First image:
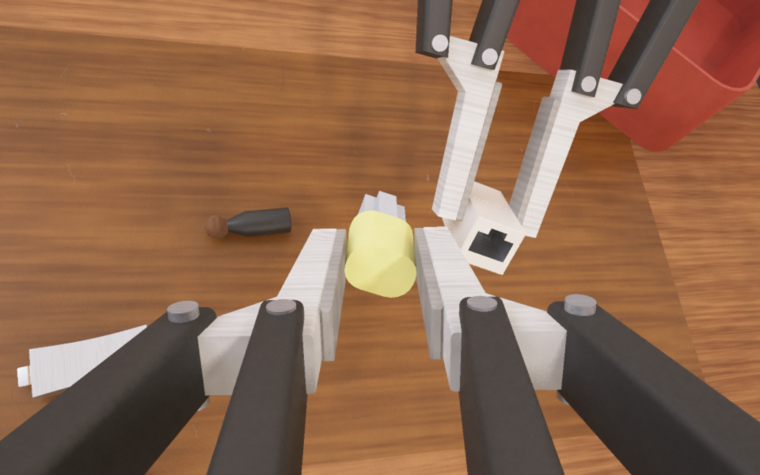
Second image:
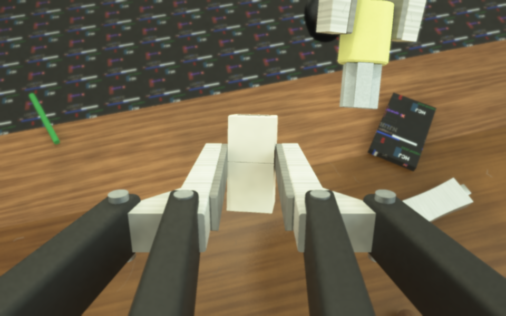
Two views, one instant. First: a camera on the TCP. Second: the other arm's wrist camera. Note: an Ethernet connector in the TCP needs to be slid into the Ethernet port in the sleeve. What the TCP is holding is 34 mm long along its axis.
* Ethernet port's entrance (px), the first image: (490, 247)
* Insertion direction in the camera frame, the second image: [-0.02, 0.99, 0.13]
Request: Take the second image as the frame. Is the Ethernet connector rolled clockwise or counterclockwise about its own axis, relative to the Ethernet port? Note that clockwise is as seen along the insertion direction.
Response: Counterclockwise
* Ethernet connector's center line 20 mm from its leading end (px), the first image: (380, 242)
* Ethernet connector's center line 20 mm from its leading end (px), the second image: (363, 49)
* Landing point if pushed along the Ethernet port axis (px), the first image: (380, 205)
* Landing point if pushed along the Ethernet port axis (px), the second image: (357, 118)
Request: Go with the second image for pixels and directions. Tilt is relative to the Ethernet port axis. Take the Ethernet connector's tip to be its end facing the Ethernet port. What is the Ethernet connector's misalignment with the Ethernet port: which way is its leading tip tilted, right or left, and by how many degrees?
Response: Left, 2 degrees
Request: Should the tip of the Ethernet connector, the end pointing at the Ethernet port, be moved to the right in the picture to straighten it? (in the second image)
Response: Yes
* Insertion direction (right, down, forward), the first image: [-0.03, -0.44, 0.90]
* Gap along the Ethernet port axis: 3.6 mm
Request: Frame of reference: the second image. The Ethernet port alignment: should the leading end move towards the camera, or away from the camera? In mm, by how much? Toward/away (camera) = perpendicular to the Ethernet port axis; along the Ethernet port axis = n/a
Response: 0.0 mm
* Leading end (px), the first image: (381, 210)
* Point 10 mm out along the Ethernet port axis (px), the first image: (498, 263)
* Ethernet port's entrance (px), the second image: (254, 115)
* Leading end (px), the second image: (357, 108)
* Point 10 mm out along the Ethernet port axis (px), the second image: (254, 87)
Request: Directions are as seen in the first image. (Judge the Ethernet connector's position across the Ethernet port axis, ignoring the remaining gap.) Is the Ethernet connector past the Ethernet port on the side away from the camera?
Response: No
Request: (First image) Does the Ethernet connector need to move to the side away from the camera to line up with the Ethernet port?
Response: Yes
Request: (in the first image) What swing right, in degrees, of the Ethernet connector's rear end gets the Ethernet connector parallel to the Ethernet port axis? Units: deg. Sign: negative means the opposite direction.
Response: 2
